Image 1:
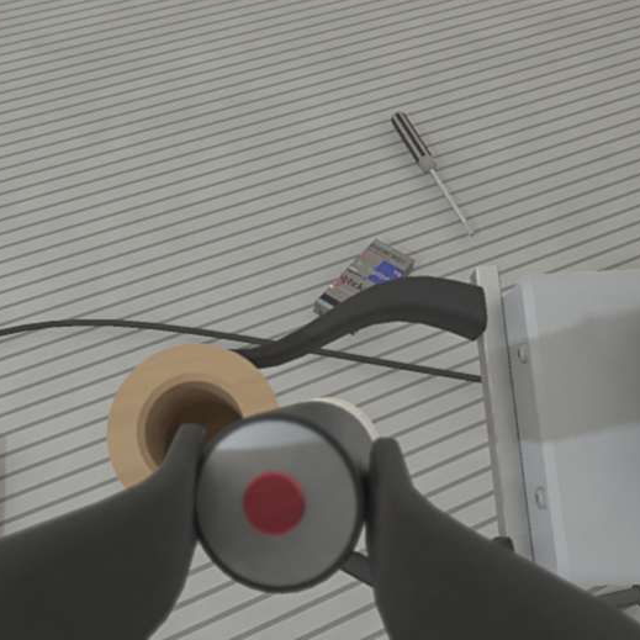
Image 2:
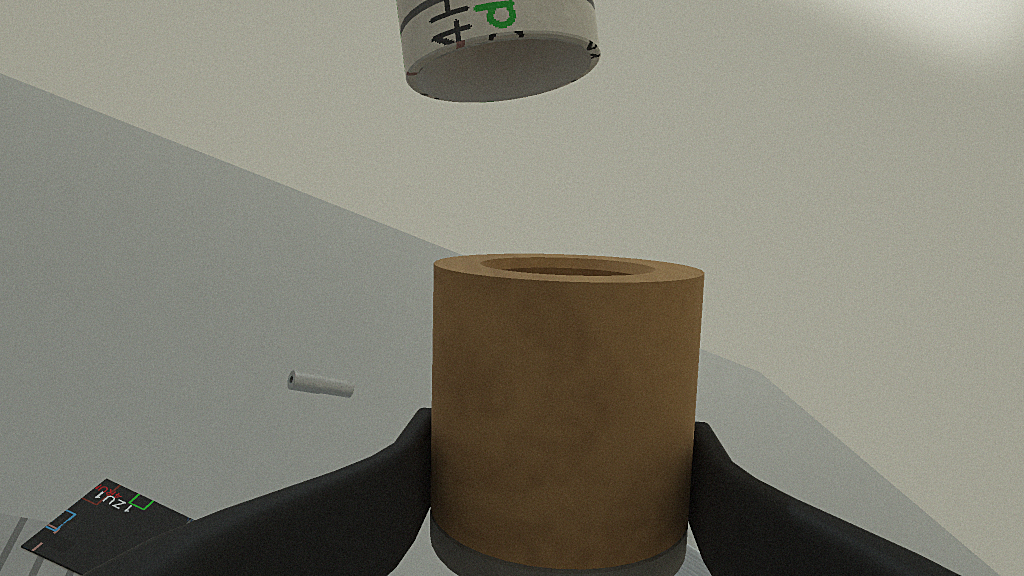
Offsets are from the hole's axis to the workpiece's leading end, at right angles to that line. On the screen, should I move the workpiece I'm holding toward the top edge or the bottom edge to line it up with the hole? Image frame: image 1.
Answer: top

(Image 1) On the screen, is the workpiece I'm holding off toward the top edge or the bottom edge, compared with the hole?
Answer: bottom

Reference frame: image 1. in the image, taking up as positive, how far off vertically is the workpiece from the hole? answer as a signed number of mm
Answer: -7 mm

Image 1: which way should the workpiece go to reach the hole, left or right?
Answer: left

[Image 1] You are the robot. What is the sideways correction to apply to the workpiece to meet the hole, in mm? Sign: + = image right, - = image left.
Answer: -29 mm

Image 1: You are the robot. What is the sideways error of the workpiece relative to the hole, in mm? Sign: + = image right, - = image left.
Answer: +29 mm

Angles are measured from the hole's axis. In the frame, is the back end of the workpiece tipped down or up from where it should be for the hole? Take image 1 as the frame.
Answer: down

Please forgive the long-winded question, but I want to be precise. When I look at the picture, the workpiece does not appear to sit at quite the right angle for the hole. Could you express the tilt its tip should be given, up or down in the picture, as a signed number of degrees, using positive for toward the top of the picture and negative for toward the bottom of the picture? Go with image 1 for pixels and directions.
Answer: -10°

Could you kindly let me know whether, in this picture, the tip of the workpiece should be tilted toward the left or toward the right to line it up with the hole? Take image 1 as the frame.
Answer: The tip should be tilted toward the left.

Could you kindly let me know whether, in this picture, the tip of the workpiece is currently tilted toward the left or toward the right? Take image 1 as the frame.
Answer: The tip is tilted toward the right.
